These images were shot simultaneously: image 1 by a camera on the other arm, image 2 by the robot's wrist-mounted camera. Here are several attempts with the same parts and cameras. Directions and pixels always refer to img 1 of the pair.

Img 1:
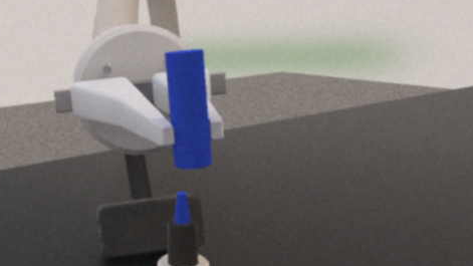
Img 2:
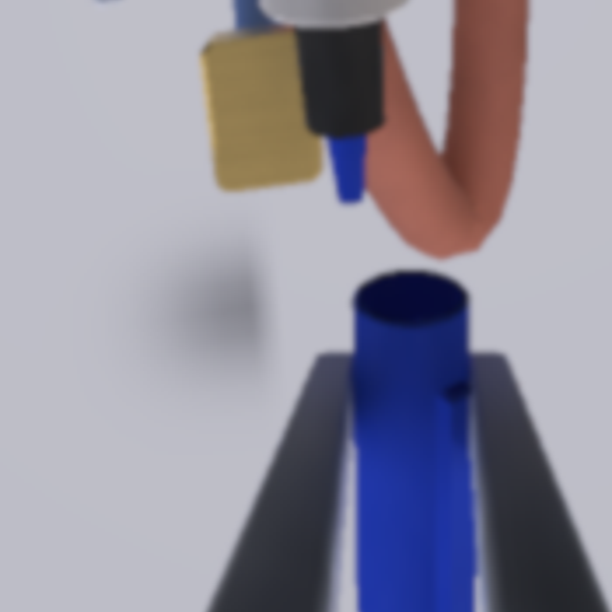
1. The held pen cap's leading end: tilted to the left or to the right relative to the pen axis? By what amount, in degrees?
right, 3°
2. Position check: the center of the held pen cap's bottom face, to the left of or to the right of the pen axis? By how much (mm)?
right, 4.1 mm
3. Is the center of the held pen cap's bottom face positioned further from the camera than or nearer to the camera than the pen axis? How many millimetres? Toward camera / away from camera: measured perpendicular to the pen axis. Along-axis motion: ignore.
further, 13.3 mm
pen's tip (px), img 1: (181, 193)
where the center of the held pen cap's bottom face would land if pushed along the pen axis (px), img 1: (193, 181)

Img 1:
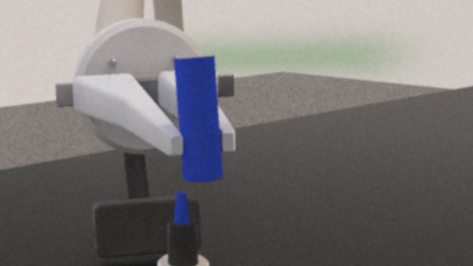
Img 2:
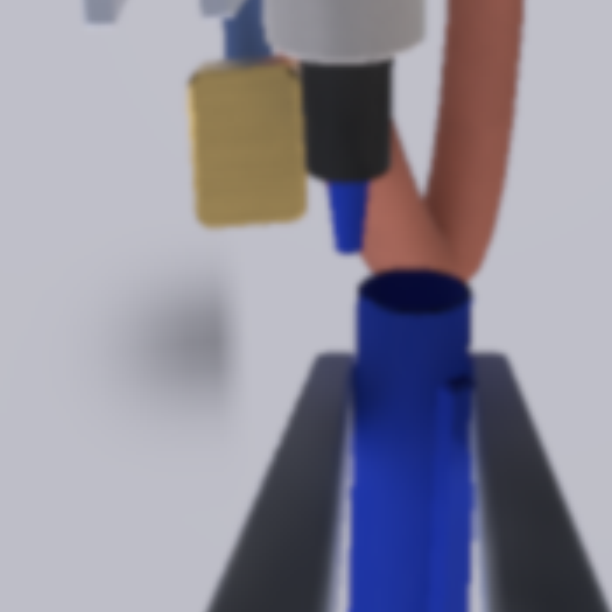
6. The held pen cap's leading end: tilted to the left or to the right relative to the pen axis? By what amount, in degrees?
right, 3°
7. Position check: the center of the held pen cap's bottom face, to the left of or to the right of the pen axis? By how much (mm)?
right, 7.0 mm
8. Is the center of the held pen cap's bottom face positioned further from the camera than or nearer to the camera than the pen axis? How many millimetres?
further, 1.6 mm
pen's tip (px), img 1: (181, 193)
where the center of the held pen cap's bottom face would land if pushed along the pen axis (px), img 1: (203, 191)

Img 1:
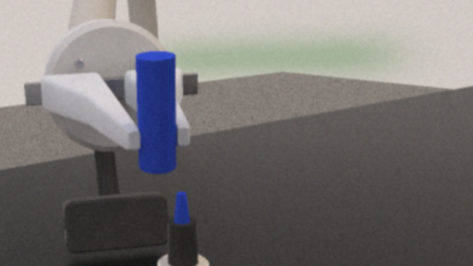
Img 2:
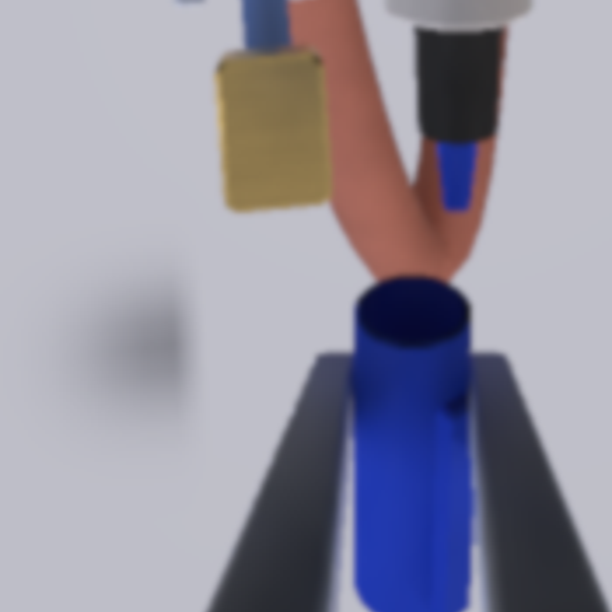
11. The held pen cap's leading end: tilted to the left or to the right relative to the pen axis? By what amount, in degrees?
left, 1°
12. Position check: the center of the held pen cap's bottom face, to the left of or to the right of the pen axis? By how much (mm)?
left, 7.6 mm
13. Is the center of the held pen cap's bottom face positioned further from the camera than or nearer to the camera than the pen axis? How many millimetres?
further, 11.5 mm
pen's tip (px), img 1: (181, 193)
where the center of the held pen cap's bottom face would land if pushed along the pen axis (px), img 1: (158, 183)

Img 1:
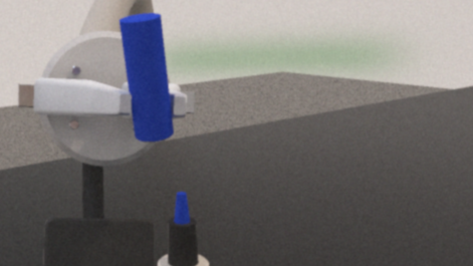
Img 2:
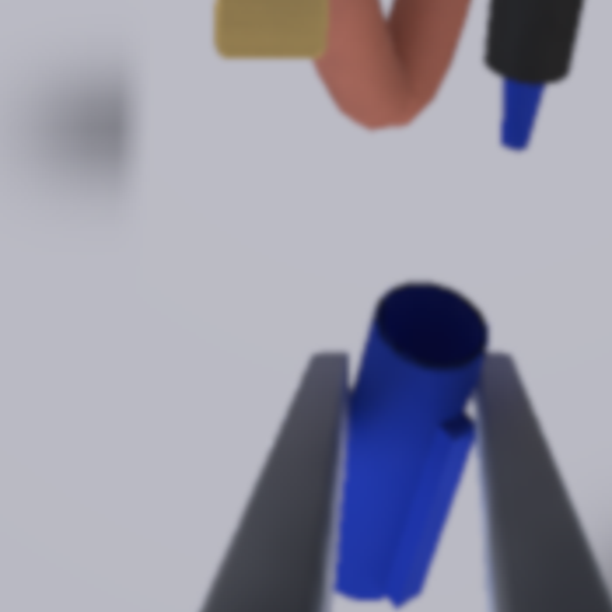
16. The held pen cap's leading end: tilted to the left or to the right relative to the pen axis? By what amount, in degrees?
right, 5°
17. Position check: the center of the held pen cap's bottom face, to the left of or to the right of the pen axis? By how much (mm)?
left, 8.3 mm
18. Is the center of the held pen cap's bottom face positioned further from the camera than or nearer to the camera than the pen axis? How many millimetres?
further, 5.9 mm
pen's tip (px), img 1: (181, 193)
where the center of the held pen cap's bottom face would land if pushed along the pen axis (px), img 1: (156, 188)
